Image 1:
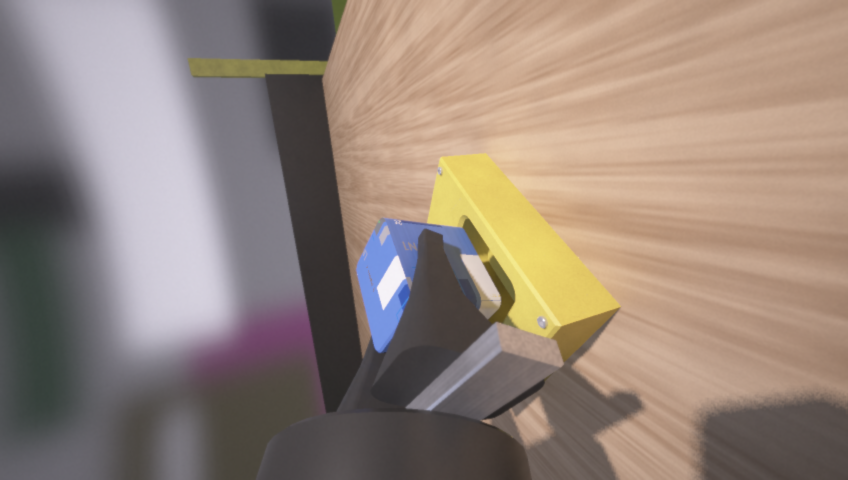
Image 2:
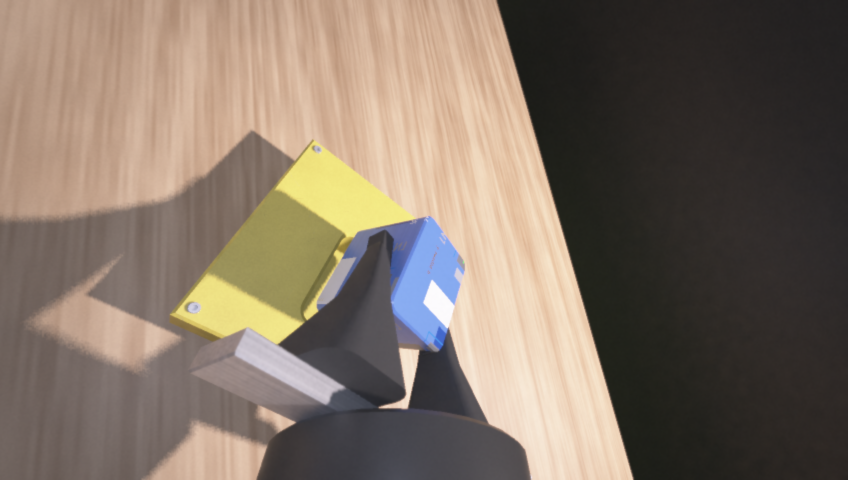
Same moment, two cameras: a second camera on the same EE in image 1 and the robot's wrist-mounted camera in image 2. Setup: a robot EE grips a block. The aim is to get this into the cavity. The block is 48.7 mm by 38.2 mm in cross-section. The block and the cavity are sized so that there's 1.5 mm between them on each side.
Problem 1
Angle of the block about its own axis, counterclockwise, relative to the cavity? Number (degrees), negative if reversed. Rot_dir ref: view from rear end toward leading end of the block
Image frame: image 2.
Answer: -2

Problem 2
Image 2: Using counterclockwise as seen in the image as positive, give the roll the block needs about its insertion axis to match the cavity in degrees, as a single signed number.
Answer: 2

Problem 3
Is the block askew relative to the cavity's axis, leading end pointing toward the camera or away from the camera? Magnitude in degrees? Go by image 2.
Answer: Toward, 13 degrees

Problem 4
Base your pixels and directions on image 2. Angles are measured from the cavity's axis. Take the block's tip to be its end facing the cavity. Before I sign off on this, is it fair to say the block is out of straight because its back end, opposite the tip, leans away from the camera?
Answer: Yes

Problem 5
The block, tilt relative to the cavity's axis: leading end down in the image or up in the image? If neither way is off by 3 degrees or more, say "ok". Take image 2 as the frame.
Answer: Up

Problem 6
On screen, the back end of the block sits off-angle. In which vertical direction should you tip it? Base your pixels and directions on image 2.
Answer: Up

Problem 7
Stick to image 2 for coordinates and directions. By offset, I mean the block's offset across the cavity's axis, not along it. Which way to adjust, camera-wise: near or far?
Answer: Far.

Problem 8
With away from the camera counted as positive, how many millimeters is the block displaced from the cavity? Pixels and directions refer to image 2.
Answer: -1.9 mm
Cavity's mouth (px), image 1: [475, 276]
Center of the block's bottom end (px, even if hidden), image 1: [461, 283]
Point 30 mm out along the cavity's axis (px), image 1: [421, 289]
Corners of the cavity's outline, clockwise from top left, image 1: [463, 213], [516, 294], [488, 341], [447, 265]
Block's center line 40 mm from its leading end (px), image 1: [390, 283]
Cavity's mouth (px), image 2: [358, 289]
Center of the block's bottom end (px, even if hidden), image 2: [362, 286]
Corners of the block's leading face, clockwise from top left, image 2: [359, 229], [398, 270], [364, 346], [313, 306]
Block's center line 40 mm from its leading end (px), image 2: [424, 282]
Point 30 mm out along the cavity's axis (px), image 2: [387, 278]
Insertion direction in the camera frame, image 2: [-0.59, 0.29, 0.75]
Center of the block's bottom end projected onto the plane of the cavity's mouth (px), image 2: [355, 289]
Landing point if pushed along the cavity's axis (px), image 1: [475, 280]
